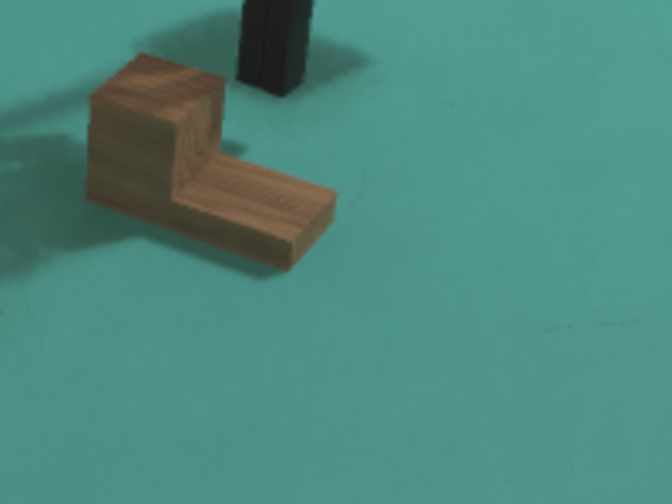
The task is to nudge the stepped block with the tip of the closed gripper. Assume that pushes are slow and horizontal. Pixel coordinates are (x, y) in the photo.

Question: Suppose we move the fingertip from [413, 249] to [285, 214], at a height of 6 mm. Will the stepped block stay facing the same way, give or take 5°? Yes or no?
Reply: Yes

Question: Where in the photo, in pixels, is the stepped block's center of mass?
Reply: [182, 160]

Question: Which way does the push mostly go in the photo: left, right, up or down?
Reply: left
